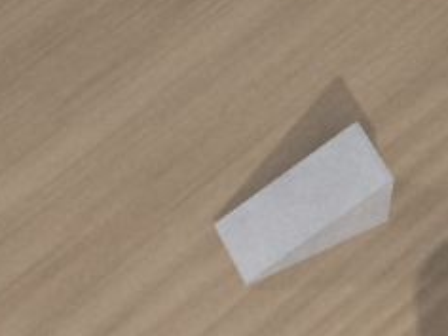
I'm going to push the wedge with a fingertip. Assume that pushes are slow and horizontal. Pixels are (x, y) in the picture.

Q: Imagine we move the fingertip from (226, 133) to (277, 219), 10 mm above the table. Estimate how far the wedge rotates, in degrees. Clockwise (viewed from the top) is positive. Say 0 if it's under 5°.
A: -32
